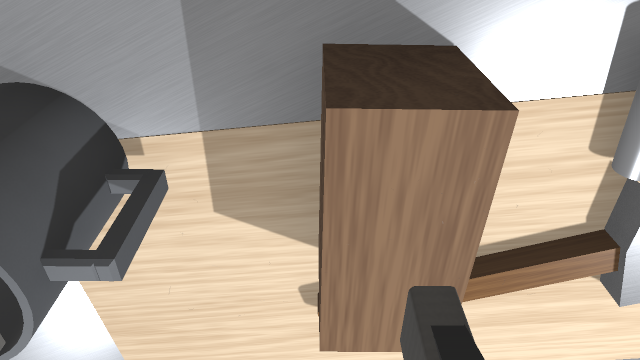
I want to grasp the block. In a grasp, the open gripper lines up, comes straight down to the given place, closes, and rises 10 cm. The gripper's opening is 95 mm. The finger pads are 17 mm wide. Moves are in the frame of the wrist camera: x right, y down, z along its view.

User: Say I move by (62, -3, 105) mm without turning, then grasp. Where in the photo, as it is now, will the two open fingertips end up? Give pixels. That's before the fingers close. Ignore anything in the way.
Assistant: (290, 238) and (489, 238)

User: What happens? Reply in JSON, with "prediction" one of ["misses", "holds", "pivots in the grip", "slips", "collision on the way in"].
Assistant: {"prediction": "holds"}

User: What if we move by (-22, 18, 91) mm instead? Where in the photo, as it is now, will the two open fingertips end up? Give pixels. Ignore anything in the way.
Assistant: (100, 291) and (315, 291)

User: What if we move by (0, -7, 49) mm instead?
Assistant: (101, 251) and (375, 250)
